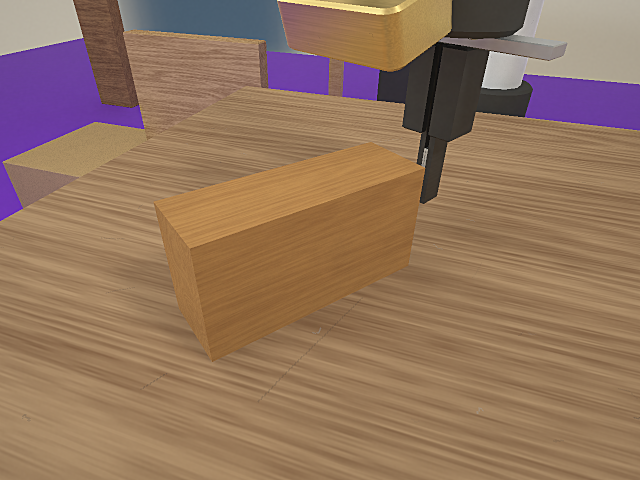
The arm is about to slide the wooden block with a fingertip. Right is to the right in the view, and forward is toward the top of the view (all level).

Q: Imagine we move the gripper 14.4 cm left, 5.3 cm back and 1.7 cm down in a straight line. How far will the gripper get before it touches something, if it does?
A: About 3.9 cm
